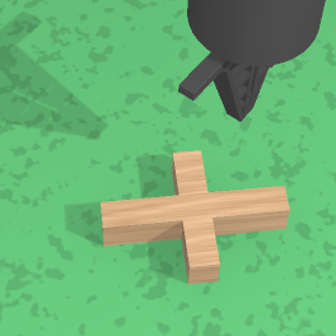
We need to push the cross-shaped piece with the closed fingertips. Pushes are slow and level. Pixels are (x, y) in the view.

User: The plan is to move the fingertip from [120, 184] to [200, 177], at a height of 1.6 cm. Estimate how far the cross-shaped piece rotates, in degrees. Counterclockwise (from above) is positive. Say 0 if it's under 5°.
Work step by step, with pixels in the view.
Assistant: In the view, it goes mostly right.
The center of mass is at [194, 215]. Projected to the push's height, it's at [195, 210].
The push's line passes above the center of mass.
Pushing right, above the center of mass, turns it clockwise.
Answer: -25
